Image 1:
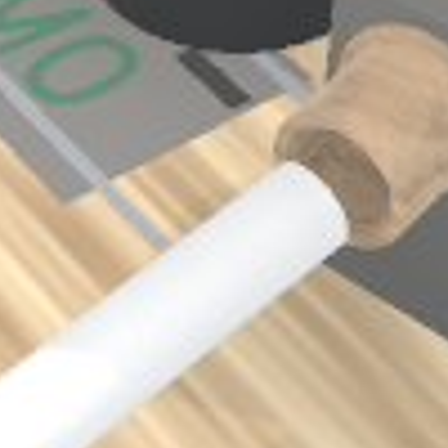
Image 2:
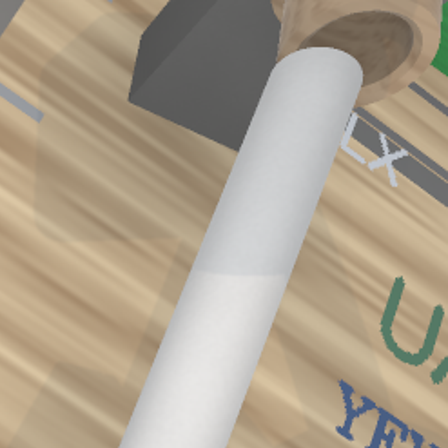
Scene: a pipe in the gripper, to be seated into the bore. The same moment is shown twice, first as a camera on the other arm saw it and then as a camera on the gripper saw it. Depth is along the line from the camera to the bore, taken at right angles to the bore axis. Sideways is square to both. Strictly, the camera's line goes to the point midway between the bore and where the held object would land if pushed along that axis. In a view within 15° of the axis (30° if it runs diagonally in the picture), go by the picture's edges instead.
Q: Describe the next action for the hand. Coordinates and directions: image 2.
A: Tilt the pipe's back end 11 degrees to the right, pivoting on its tip. Shift the pipe 4 mm to the right and 1 mm toward the viewer. Then slide it straight in.
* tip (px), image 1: (312, 203)
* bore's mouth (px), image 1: (338, 181)
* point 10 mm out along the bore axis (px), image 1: (285, 231)
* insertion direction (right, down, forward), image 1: [0.64, -0.51, 0.58]
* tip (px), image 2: (314, 81)
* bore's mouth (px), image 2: (353, 58)
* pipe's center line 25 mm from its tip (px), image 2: (257, 227)
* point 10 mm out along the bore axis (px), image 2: (347, 117)
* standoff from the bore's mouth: 2 mm
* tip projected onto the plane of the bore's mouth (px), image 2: (315, 72)
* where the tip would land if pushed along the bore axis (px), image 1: (320, 196)
